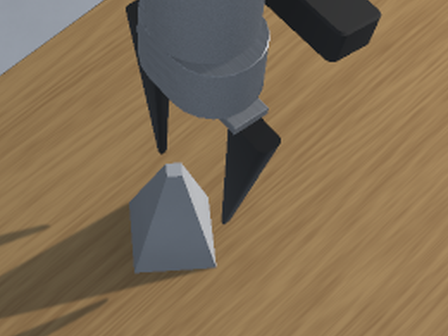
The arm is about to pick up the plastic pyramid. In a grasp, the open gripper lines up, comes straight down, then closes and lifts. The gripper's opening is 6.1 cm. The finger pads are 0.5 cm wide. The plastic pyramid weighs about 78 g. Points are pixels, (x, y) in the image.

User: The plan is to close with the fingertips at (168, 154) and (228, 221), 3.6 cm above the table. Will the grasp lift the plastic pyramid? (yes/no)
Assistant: no
